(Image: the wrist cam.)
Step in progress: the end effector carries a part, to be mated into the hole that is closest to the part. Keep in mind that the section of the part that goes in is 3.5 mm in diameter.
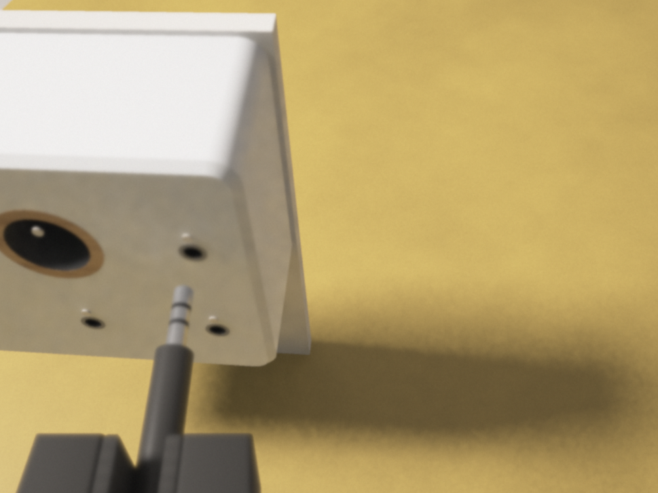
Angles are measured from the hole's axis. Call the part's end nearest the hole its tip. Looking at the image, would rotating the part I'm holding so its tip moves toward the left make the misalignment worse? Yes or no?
Yes

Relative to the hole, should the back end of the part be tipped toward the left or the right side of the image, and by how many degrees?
Toward the left side, 4 degrees

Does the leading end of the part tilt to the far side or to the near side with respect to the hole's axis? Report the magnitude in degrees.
far side, 4 degrees

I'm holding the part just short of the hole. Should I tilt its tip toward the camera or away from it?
Toward the camera.

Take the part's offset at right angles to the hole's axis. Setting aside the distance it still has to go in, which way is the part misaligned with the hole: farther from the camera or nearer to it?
Farther

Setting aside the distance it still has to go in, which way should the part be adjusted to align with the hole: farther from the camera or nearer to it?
Nearer
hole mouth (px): [192, 252]
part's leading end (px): [184, 289]
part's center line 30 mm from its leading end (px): [161, 440]
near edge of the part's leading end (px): [185, 285]
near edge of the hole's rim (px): [194, 247]
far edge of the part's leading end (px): [183, 292]
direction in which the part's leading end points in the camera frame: [0.00, -0.77, 0.63]
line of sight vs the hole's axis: 55 degrees
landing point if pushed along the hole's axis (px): [190, 262]
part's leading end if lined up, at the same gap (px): [186, 279]
